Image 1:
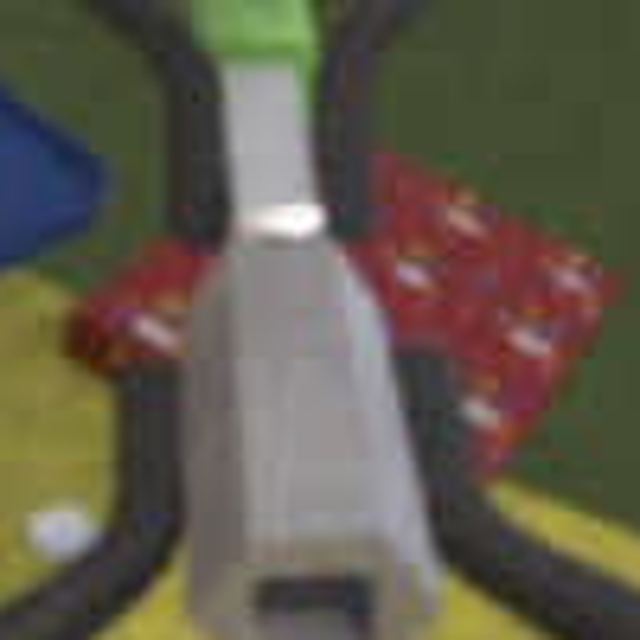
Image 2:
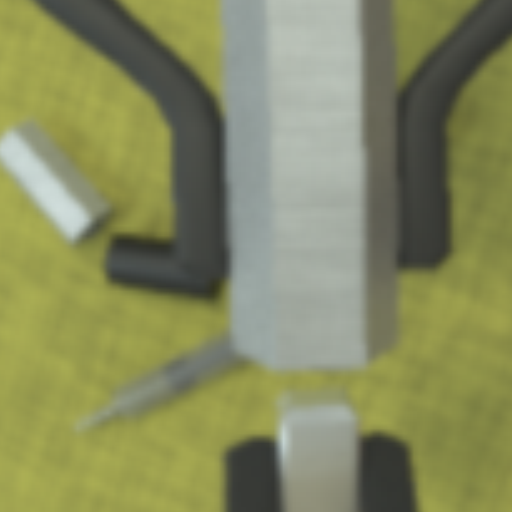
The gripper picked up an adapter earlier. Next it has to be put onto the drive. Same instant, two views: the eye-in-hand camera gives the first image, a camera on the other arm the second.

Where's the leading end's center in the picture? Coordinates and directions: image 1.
(279, 310)

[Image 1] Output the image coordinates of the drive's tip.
(278, 257)

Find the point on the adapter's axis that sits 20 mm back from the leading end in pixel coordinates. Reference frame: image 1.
(293, 428)

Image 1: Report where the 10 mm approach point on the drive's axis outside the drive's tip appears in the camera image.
(284, 309)

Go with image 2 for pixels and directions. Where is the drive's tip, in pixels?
(316, 397)

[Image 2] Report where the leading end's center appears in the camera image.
(316, 348)

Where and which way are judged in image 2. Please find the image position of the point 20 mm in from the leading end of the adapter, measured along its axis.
(313, 188)

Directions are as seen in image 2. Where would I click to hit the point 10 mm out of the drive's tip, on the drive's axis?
(315, 318)

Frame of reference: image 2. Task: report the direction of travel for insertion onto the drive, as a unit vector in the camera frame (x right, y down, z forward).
[0.03, 0.99, 0.10]

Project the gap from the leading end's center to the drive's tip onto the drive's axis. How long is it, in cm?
0.52 cm

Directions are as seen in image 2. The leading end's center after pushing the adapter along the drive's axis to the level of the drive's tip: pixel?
(316, 389)

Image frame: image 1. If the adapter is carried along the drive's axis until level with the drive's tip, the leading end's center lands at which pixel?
(276, 283)

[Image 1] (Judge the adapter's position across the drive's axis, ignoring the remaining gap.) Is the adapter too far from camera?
Yes

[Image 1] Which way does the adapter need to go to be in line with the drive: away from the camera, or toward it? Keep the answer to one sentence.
It needs to go toward the camera.

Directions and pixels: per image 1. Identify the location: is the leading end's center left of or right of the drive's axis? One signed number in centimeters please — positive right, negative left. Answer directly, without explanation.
-0.05

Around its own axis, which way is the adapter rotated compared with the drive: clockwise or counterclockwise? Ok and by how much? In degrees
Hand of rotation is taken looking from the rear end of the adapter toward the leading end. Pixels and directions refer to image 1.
0 degrees
